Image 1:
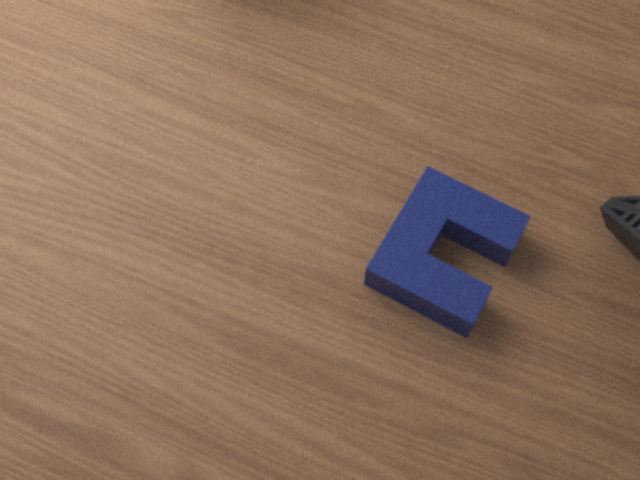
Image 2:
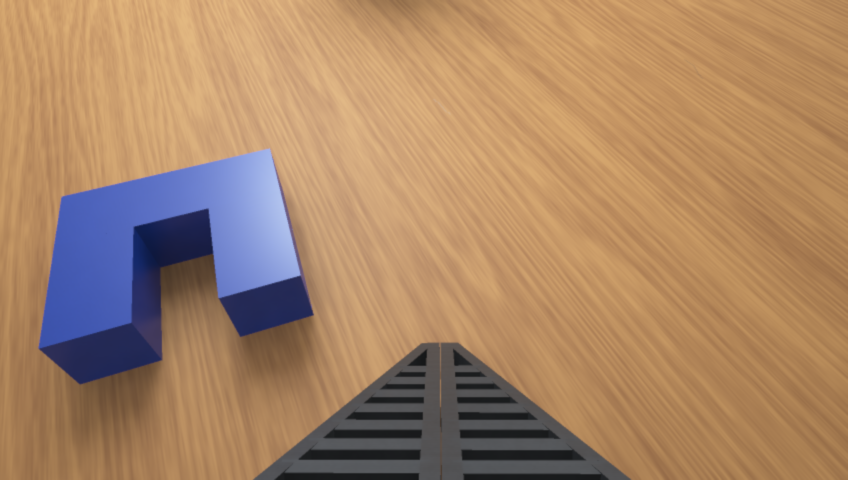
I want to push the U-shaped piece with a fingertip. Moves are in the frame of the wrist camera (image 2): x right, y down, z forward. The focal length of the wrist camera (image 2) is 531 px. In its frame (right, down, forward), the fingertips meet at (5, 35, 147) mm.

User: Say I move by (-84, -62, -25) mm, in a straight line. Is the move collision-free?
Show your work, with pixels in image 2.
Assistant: Path of the gripper's tip: (440, 366) to (79, 123)
Height above the table: 9 mm to 71 mm
Nothing is in the way.
Answer: Yes
